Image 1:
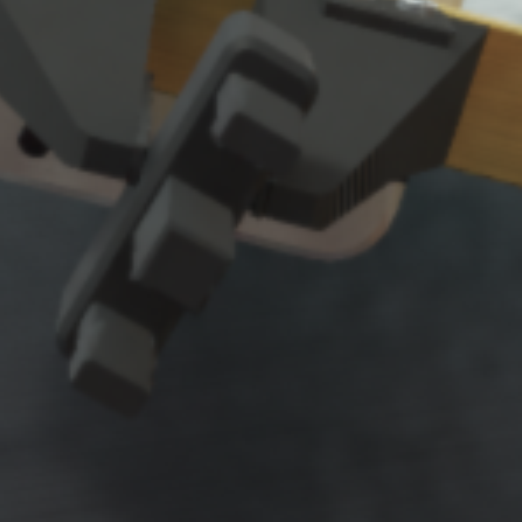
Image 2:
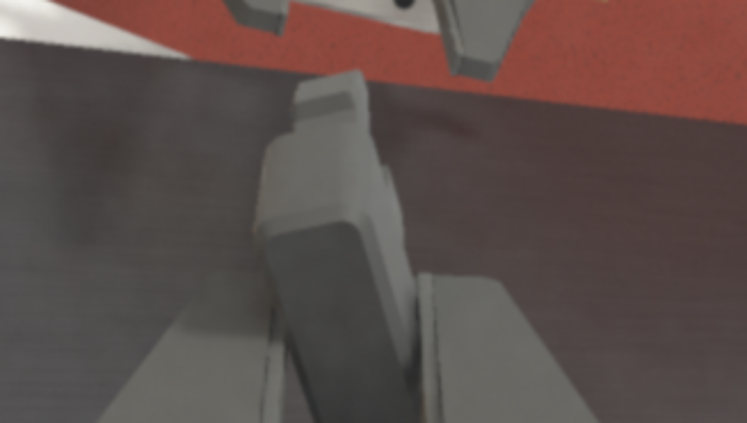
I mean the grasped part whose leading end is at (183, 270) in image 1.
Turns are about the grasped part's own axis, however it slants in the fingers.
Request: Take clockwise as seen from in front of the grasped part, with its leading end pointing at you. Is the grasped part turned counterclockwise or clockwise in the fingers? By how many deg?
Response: Clockwise, 15.6°
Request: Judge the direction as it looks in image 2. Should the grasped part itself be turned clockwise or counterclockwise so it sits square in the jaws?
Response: Clockwise
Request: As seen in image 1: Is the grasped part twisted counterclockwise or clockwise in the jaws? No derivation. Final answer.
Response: Clockwise
